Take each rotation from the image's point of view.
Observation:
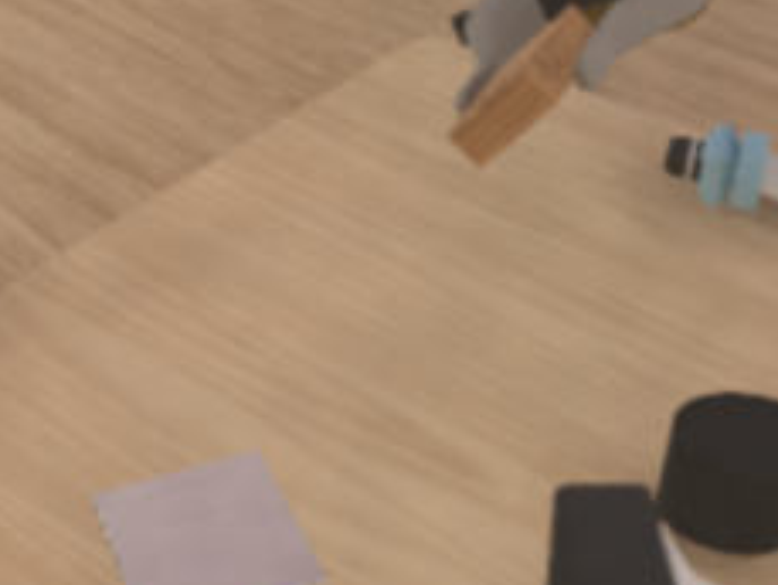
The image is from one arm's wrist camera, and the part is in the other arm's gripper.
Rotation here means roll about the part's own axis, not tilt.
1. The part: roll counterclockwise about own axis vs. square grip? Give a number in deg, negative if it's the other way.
+22.7
